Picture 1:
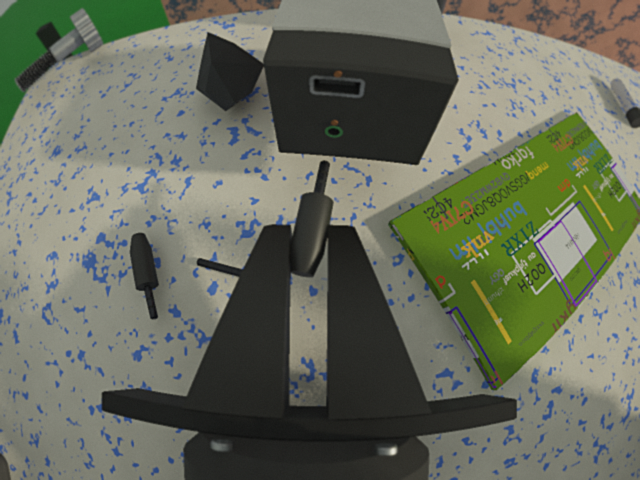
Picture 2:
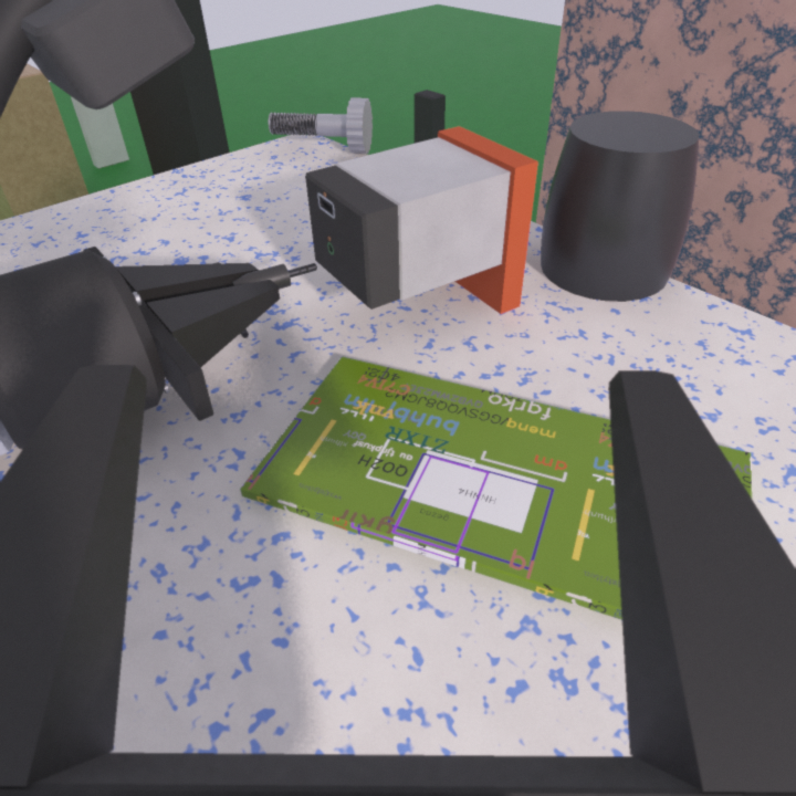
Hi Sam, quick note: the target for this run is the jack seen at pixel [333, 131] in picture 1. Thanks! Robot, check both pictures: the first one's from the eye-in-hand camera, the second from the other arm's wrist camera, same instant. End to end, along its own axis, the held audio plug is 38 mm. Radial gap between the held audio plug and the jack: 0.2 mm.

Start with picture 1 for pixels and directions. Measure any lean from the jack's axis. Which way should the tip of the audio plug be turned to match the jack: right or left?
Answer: Left

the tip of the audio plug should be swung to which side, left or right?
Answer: left

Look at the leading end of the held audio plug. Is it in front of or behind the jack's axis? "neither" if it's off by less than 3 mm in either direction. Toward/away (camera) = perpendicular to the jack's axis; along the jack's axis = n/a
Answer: behind

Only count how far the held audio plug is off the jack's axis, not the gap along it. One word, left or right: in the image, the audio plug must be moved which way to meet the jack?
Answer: right

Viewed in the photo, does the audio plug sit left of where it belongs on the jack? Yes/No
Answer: Yes
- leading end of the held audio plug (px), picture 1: (325, 162)
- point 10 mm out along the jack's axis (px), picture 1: (331, 157)
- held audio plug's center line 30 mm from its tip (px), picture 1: (307, 249)
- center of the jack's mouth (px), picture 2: (330, 248)
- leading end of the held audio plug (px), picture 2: (316, 266)
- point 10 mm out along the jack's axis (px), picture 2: (310, 254)
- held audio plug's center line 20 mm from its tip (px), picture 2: (273, 278)
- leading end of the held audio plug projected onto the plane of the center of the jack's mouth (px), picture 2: (330, 262)
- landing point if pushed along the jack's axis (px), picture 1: (326, 145)
